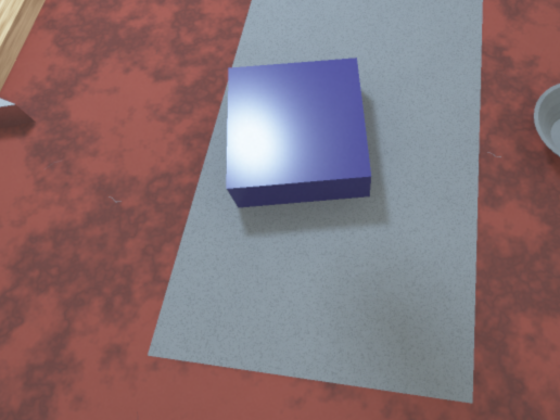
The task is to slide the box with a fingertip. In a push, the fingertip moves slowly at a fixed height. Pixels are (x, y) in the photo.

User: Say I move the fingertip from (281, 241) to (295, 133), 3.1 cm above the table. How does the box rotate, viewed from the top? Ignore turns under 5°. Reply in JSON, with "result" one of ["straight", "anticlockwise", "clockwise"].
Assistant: {"result": "straight"}
